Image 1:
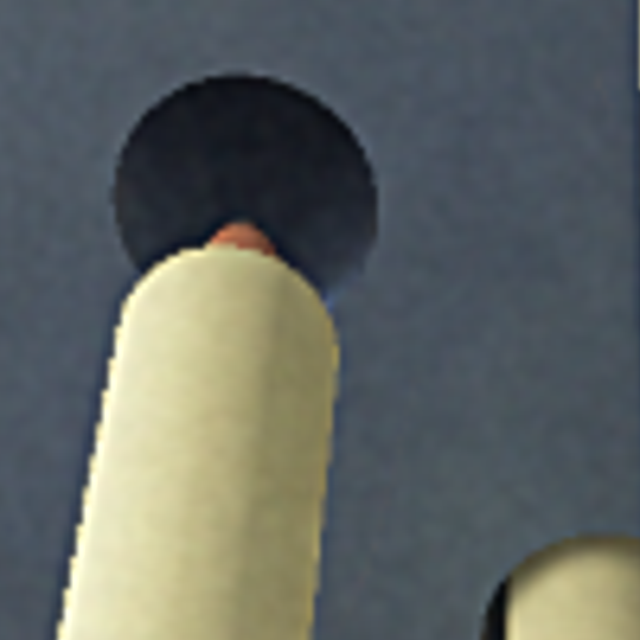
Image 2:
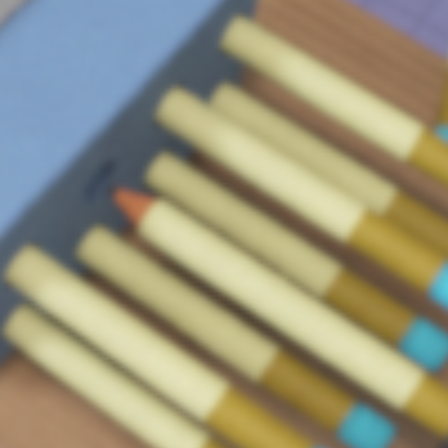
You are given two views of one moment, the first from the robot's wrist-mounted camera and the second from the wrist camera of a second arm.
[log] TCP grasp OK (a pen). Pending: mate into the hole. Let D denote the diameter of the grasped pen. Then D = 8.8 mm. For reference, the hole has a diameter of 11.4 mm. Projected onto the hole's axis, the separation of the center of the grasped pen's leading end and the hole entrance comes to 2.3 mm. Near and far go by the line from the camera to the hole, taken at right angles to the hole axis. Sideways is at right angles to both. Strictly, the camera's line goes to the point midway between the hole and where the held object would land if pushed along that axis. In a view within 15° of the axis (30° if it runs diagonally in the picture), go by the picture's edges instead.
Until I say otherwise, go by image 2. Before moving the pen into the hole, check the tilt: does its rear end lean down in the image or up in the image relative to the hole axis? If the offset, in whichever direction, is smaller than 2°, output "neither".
neither
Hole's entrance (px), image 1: (246, 206)
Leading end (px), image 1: (246, 226)
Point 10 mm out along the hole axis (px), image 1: (230, 311)
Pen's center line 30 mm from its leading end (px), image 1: (195, 581)
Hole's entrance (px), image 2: (98, 182)
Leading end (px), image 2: (107, 187)
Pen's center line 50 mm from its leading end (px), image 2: (300, 316)
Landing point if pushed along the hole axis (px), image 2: (99, 181)
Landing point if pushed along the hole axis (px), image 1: (250, 203)
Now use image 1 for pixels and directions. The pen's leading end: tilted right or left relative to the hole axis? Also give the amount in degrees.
0°
